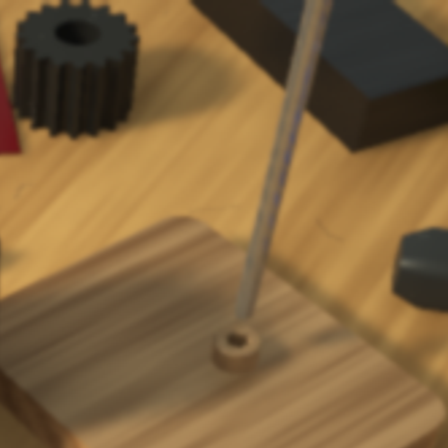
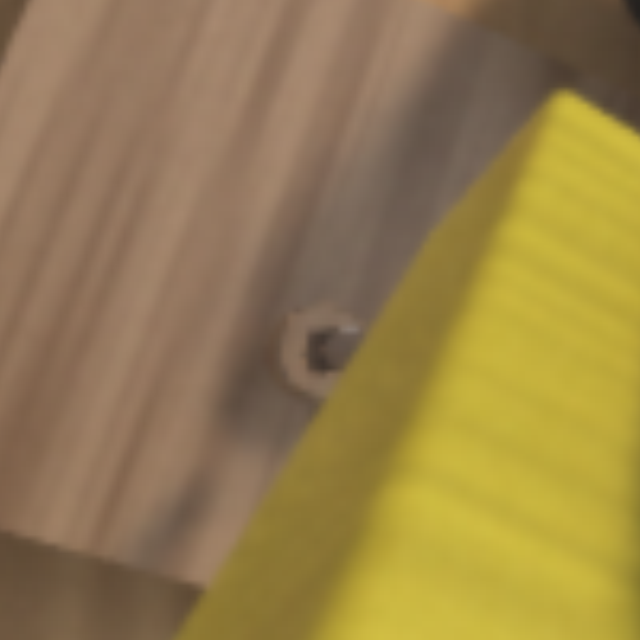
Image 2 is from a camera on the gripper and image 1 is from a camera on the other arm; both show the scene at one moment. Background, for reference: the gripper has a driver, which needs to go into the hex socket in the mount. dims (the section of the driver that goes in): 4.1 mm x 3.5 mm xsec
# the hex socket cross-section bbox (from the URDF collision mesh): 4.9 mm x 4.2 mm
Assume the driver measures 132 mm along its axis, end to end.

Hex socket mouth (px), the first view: x=237, y=339
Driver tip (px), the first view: x=243, y=314
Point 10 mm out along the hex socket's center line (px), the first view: x=245, y=300
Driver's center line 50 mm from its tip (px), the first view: x=299, y=81
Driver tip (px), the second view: x=341, y=349
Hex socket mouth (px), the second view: x=325, y=351
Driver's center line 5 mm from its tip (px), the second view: x=354, y=349
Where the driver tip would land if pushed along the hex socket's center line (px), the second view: x=325, y=351
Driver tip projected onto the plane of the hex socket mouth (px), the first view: x=238, y=339
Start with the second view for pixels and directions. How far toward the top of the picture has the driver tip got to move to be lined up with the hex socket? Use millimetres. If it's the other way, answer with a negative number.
0.0
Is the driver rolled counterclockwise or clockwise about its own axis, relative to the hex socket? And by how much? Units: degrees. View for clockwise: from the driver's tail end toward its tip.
Unclear from this view: probably between 13 deg clockwise and 24 deg counterclockwise. I'd look again from closer, or from another side.
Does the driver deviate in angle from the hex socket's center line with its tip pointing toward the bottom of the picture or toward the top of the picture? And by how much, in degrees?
Unclear from this view: somewhere between 19 deg up and 9 deg down. I'd look again from closer, or from another side.
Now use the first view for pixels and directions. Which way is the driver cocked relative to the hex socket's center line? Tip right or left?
Left
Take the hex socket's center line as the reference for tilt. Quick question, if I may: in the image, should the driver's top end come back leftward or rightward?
It should come back 2° leftward.
